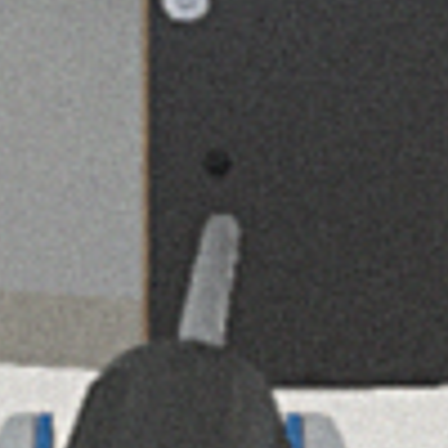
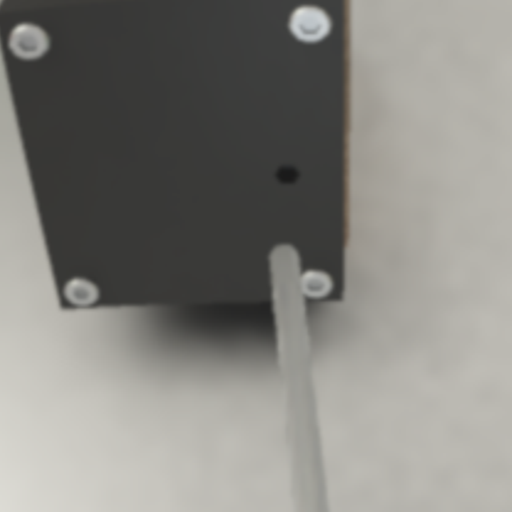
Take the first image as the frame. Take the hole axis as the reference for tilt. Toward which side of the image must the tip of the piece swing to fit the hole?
Left

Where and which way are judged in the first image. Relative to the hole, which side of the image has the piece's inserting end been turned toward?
Right

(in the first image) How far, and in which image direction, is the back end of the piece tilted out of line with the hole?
5° to the left

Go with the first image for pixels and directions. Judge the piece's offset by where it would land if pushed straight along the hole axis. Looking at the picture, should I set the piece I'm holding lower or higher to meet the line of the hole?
higher

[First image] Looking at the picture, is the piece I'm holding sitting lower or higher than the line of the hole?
lower

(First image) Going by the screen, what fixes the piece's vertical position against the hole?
Bring it higher
